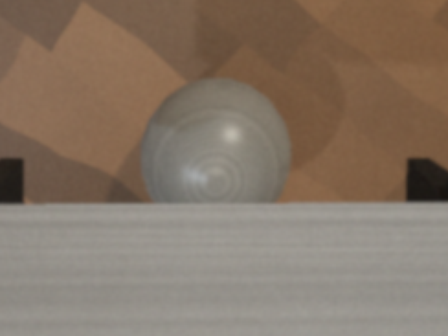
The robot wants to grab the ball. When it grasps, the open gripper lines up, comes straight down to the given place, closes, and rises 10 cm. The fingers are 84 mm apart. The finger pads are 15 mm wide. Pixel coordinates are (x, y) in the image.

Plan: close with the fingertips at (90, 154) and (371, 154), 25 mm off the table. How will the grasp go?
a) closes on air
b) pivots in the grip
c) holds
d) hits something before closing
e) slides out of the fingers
c
